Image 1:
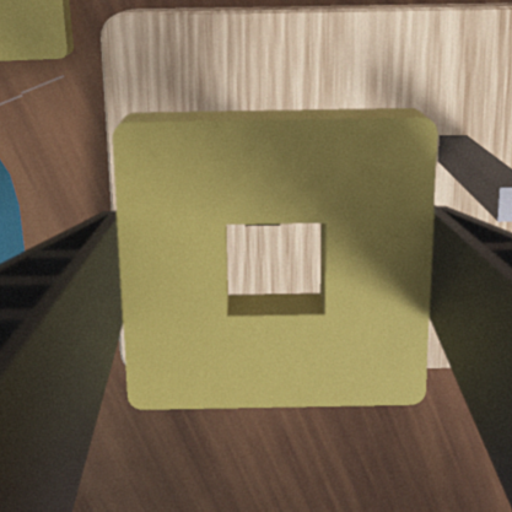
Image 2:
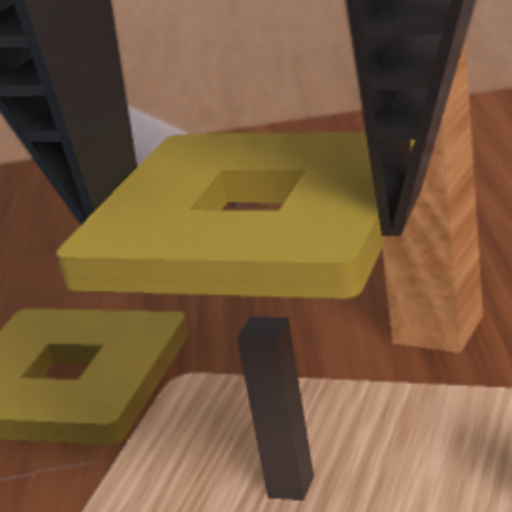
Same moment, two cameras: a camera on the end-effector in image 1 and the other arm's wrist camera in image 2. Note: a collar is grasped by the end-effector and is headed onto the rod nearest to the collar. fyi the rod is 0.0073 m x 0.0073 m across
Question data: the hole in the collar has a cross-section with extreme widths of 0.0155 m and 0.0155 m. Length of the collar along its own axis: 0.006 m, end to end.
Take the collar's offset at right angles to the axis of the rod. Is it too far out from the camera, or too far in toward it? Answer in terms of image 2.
Too far out from the camera, 0.9 mm.

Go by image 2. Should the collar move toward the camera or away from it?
toward

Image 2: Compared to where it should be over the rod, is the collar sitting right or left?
right

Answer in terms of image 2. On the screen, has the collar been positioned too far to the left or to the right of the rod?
It has been positioned too far to the right.
